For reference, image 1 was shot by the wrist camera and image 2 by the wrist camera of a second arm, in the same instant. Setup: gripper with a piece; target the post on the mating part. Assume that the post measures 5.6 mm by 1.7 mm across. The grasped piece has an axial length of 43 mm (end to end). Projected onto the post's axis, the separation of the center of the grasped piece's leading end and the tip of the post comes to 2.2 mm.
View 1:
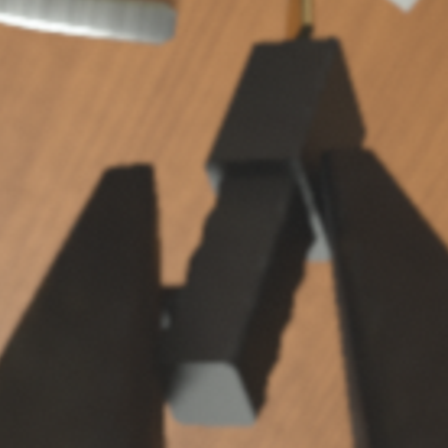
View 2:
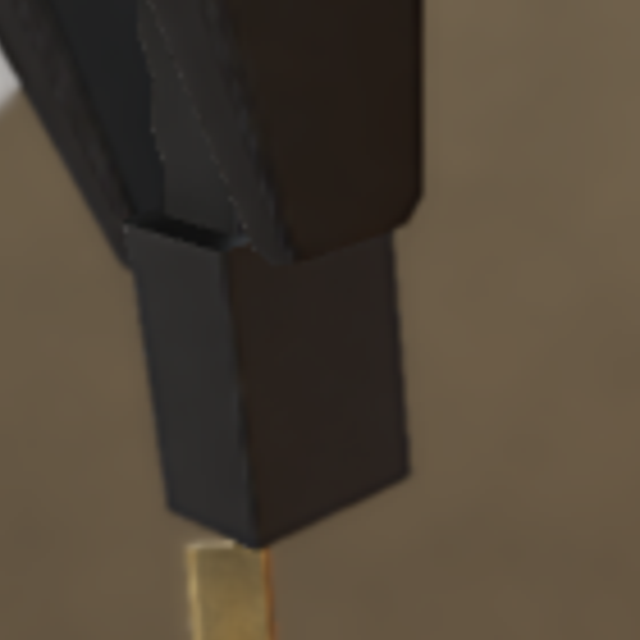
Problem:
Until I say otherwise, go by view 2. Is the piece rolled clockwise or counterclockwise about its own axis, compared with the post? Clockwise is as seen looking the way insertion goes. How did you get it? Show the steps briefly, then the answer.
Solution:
Across its leading end, its midline runs from [208, 534] to [367, 459]
Matched to the post, that would run from [185, 508] to [394, 483]
So it's rolled about 37° counterclockwise
=> Counterclockwise

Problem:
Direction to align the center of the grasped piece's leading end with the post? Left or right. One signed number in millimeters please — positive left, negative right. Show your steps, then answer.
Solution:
Leading end at [289, 496], post at [227, 543]
Gap along the axis ≈ 2.2 mm
Pushed straight on, it lands at [291, 529]
Its miss has a component of 65.4 px right
Scale that way ≈ 15.26 px/mm
Offset = 65.4 / 15.26 = 4.3 mm
=> 4.3

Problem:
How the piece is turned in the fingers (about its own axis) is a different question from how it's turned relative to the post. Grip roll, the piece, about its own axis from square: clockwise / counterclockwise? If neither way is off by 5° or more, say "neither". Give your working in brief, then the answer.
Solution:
Across its leading end, its midline runs from [208, 534] to [367, 459]
Square in the fingers, that would run from [195, 526] to [381, 466]
So it's rolled about 13° counterclockwise
=> Counterclockwise

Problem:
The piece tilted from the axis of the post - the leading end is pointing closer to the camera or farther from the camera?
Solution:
Farther

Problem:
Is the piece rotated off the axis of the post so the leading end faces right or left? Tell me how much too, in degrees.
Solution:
3° right

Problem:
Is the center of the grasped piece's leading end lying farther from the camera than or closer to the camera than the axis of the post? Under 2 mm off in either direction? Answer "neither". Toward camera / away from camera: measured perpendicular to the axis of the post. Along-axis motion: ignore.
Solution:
Farther

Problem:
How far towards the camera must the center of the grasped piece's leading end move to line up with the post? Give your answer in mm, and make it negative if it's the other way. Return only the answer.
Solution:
3.0
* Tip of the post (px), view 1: [300, 40]
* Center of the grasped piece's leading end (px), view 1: [310, 88]
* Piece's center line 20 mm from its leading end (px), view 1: [266, 215]
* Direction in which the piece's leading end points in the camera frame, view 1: [0.27, -0.67, 0.69]
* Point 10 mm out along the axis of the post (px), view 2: [216, 386]
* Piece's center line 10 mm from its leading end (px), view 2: [273, 351]
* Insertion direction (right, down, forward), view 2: [0.07, 0.94, 0.35]
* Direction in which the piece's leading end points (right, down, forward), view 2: [0.11, 0.81, 0.58]
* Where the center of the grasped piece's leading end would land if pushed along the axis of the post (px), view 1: [310, 72]

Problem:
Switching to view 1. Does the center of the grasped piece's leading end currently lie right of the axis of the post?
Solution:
Yes

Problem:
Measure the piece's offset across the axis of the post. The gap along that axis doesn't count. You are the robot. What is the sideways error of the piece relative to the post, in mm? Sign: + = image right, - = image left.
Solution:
+1.1 mm

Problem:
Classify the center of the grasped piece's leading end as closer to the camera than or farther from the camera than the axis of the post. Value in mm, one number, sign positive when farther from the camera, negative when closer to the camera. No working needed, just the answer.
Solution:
5.1
